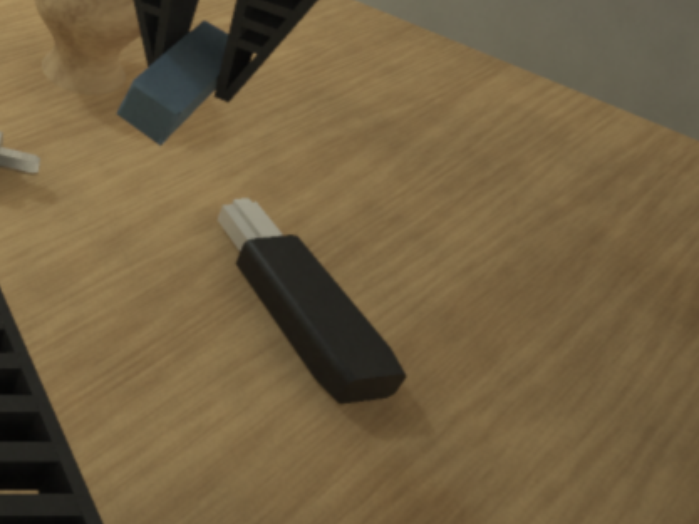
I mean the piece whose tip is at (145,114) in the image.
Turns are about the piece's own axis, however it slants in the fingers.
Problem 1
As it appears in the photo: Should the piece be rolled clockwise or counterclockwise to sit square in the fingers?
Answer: counterclockwise

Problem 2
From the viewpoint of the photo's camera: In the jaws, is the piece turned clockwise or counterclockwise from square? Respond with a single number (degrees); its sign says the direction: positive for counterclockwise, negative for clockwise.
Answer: -12
